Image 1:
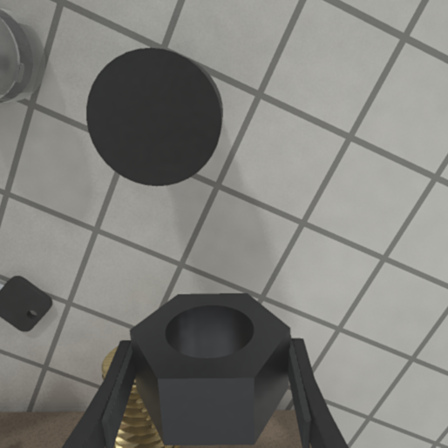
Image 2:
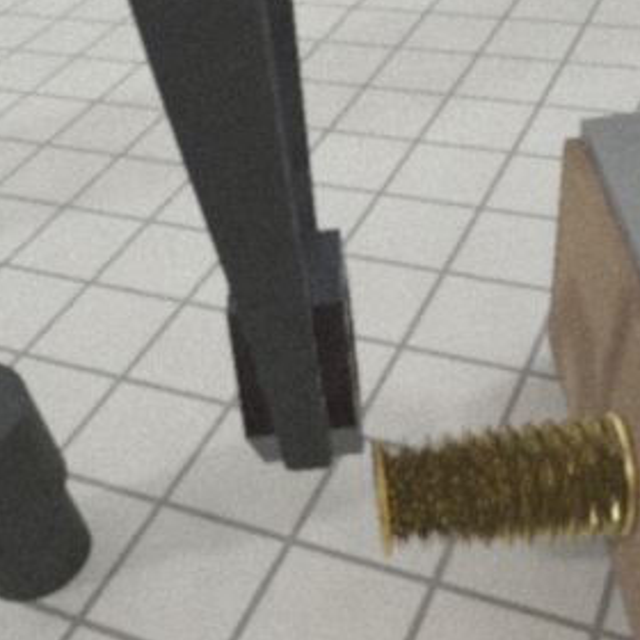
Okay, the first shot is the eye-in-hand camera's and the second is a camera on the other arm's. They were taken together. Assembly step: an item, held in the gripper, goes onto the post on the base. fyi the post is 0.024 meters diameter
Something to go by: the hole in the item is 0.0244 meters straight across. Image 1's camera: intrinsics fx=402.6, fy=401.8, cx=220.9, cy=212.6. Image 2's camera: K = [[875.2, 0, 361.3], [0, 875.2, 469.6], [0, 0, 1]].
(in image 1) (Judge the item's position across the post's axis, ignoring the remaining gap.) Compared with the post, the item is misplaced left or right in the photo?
Right

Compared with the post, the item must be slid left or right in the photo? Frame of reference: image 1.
Left

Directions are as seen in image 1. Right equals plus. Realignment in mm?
-22.2 mm

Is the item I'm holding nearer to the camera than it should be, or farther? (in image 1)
It's nearer than it should be.

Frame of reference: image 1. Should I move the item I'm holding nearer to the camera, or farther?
I should move it farther.

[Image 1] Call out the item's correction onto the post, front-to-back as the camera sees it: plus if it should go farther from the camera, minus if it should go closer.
+20.4 mm
